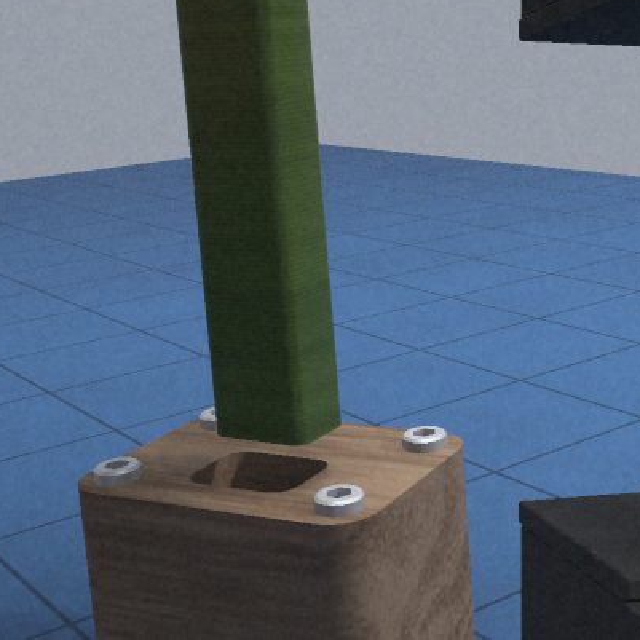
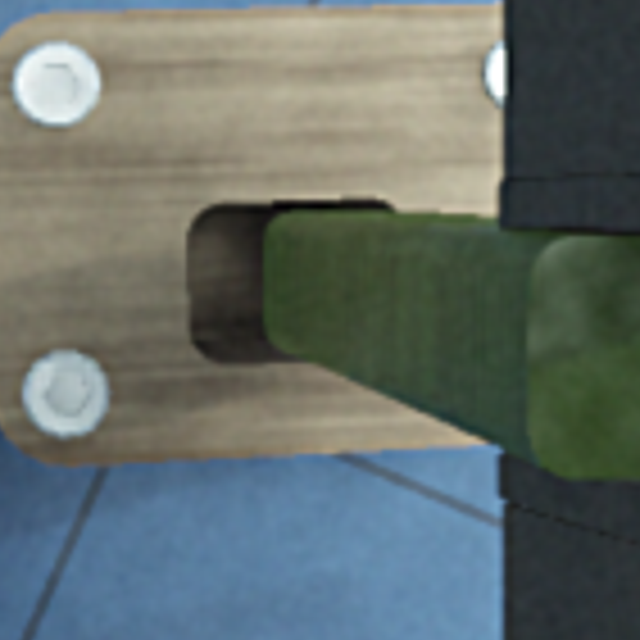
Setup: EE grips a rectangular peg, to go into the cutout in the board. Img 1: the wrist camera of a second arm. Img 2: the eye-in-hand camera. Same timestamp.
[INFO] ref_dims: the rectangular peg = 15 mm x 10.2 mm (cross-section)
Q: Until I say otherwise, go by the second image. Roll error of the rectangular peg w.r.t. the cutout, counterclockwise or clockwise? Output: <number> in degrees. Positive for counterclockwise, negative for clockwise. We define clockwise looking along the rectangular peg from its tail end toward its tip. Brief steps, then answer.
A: Across its tip, its midline runs from [365, 350] to [365, 212]
Matched to the cutout, that would run from [367, 350] to [363, 212]
So it's rolled about 2° clockwise
So: -2

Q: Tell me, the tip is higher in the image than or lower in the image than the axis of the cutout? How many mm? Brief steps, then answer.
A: Tip at [365, 281], cutout at [299, 281]
Gap along the axis ≈ 6.4 mm
Pushed straight in, it lands at [351, 278]
Its miss has a component of 2.6 px up in the image
Scale that way ≈ 13.19 px/mm
Offset = 2.6 / 13.19 = 0.2 mm
So: 0.2 mm higher

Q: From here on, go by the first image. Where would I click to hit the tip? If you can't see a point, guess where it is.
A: [279, 428]

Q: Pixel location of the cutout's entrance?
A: [259, 471]

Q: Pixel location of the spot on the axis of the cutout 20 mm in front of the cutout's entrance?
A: [246, 329]

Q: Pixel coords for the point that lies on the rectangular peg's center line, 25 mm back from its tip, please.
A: [263, 247]

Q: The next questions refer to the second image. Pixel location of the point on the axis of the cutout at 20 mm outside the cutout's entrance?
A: [339, 291]

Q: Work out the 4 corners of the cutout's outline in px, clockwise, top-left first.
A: [184, 203], [408, 196], [413, 357], [189, 367]

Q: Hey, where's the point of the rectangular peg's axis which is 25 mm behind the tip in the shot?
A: [426, 294]

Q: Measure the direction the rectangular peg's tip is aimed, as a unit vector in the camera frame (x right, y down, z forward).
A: [-0.21, -0.01, 0.98]

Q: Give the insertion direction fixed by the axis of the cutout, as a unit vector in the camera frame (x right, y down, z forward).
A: [-0.21, -0.01, 0.98]

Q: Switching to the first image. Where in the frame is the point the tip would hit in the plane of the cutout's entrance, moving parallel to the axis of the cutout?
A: [283, 473]
